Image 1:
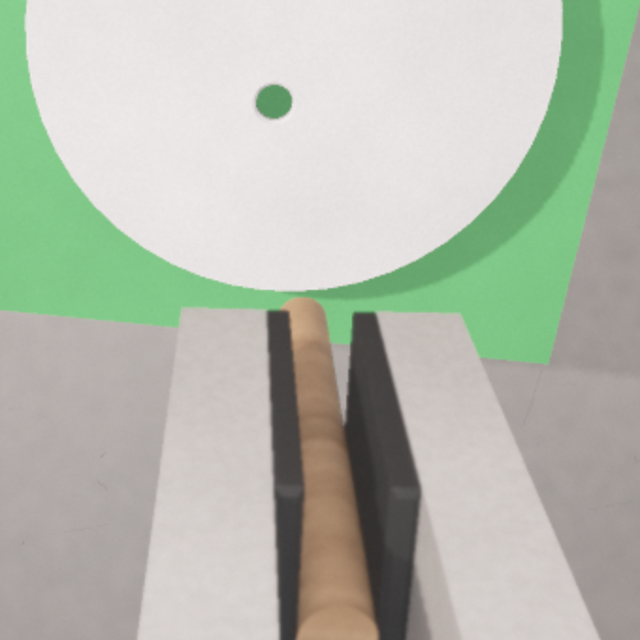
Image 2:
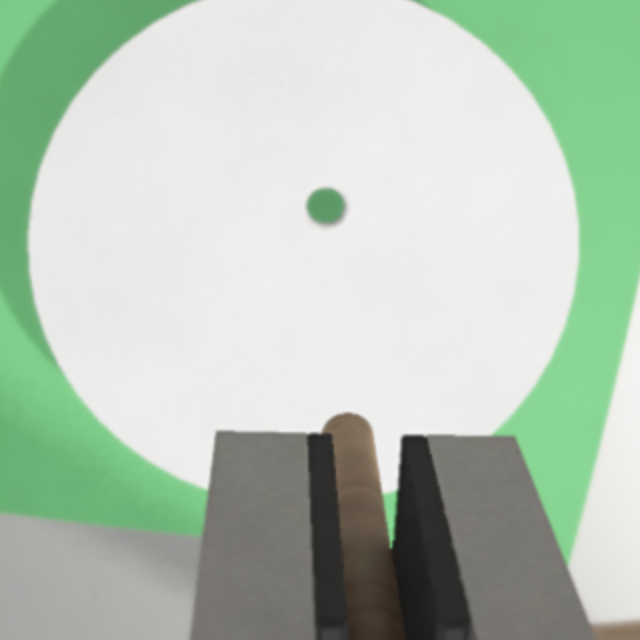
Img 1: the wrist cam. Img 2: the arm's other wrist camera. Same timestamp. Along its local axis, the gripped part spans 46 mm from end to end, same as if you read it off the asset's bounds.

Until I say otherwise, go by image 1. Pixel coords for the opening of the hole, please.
(274,103)
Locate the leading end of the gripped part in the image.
(301,319)
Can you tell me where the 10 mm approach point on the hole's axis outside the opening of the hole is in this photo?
(276,118)
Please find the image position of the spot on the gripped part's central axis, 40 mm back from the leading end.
(330,576)
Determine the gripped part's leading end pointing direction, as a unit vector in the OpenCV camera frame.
[-0.02, -0.37, 0.93]
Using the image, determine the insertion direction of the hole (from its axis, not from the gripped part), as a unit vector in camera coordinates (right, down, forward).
[-0.02, -0.37, 0.93]
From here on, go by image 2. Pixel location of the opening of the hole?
(325,207)
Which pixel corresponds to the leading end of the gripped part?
(347,436)
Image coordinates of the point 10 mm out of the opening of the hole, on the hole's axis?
(327,222)
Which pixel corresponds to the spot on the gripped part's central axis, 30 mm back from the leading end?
(366,614)
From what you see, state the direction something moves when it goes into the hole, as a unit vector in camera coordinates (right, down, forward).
[-0.01, -0.37, 0.93]
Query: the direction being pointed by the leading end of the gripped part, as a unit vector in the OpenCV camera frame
[-0.01, -0.37, 0.93]
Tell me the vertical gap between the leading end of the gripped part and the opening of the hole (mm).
88 mm
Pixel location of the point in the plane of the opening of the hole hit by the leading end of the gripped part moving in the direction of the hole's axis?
(321,205)
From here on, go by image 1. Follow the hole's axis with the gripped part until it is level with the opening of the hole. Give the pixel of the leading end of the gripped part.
(278,104)
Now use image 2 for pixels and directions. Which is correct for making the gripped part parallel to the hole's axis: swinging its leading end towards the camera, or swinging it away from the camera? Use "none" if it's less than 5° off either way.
none
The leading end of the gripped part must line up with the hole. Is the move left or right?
right
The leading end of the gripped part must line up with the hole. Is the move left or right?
right
